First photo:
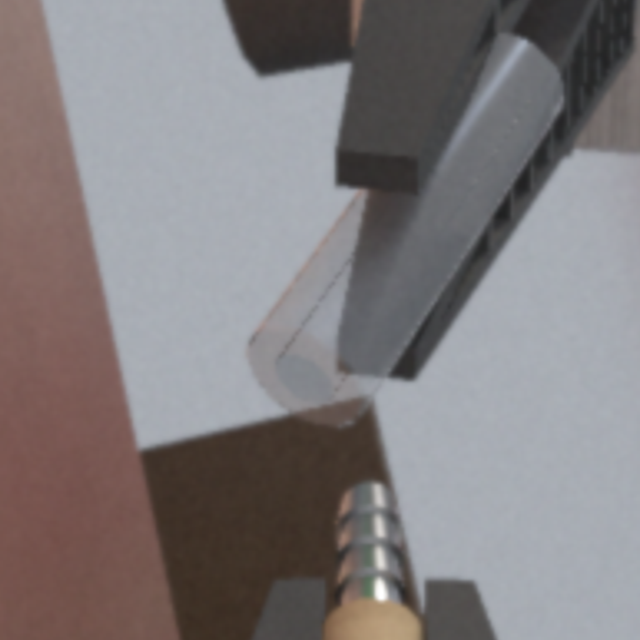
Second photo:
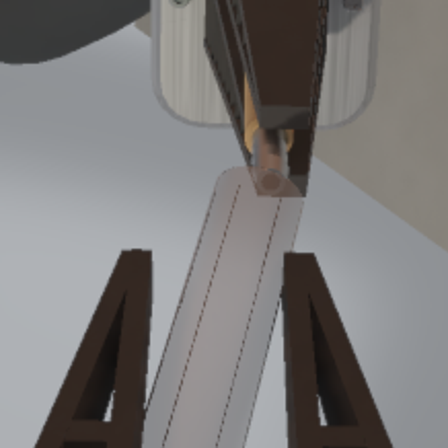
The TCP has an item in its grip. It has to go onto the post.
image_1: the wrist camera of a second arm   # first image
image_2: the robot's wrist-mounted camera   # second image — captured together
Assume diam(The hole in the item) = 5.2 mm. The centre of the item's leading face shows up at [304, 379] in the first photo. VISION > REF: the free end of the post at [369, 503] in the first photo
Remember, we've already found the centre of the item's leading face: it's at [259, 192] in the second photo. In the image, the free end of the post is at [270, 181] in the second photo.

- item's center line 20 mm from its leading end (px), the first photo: [415, 217]
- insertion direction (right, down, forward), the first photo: [0.02, 0.46, -0.89]
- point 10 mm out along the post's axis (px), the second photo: [272, 218]
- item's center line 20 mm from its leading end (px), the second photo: [217, 345]
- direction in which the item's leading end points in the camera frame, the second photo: [0.25, -0.68, 0.68]
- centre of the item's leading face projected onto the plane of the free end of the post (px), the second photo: [258, 146]
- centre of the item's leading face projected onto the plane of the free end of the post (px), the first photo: [301, 485]

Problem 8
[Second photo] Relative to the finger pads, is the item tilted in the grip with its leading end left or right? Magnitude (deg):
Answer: 13 deg right

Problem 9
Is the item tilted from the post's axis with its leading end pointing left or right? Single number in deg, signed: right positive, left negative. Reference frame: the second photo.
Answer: 14

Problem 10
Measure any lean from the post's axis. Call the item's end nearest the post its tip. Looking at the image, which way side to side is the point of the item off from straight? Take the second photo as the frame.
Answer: Right

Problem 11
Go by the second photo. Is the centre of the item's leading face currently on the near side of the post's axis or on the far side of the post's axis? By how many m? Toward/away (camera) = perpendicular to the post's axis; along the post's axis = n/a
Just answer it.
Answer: 0.005 m to the near side

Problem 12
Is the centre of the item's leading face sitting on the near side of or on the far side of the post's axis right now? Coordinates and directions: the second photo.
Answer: near side

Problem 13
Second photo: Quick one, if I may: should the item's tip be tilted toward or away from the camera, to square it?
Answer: Away

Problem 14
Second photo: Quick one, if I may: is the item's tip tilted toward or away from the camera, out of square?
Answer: Toward

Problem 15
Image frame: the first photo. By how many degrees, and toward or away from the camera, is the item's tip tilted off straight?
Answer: 15 degrees, away from the camera.

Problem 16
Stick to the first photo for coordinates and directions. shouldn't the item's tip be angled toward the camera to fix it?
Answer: yes
